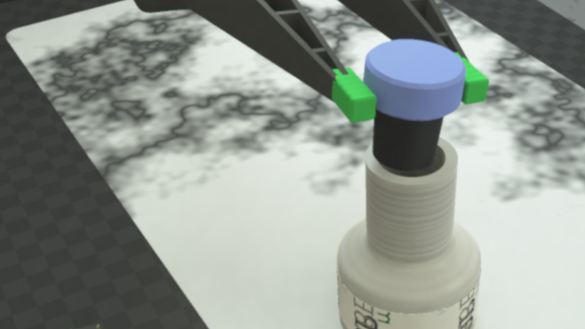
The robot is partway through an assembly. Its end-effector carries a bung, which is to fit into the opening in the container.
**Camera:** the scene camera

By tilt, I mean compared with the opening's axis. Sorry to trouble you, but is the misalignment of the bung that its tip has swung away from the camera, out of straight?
No
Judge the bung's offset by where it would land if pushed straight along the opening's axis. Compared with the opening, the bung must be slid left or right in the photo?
Right
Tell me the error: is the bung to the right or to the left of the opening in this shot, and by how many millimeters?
To the left, 2.3 millimeters
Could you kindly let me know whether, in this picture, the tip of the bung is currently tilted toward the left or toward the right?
The tip is tilted toward the left.
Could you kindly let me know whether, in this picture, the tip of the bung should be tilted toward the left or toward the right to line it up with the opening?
The tip should be tilted toward the right.
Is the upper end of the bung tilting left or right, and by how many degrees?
Right, 6 degrees
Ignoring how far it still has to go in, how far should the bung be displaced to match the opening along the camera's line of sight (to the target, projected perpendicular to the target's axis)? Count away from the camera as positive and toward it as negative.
+1.6 mm
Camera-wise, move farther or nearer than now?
Farther
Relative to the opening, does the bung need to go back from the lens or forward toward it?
Back from the lens, 1.6 mm.
